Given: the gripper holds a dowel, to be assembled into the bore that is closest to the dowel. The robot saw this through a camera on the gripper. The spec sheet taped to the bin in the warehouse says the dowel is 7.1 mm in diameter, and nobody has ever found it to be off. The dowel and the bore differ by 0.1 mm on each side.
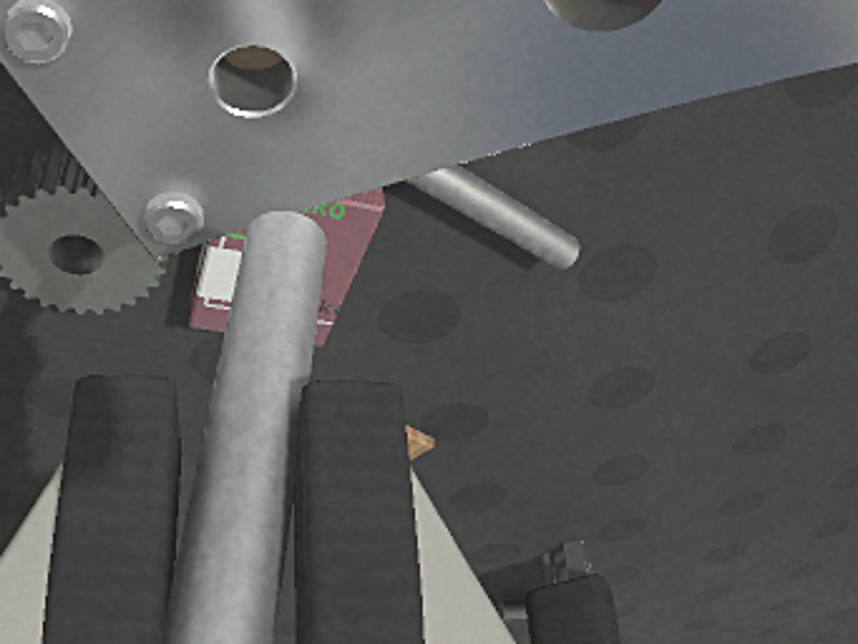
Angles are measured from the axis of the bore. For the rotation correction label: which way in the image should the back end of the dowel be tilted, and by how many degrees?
Right, 8°

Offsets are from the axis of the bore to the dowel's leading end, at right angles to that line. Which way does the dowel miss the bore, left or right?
right

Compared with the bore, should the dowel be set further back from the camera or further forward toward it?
Further forward
